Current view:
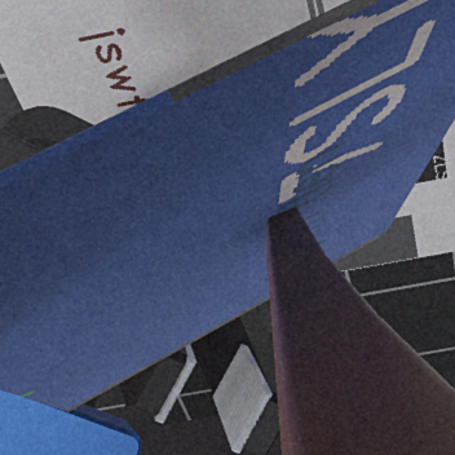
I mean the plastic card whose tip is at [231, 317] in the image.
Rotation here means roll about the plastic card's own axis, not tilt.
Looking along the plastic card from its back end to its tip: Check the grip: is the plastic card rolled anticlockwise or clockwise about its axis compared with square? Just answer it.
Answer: Anticlockwise
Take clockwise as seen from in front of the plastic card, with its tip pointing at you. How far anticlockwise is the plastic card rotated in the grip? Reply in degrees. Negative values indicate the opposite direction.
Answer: -28
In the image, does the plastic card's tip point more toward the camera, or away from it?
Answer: Away
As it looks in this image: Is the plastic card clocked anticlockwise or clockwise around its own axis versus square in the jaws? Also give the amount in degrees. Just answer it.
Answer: Anticlockwise, 28 deg
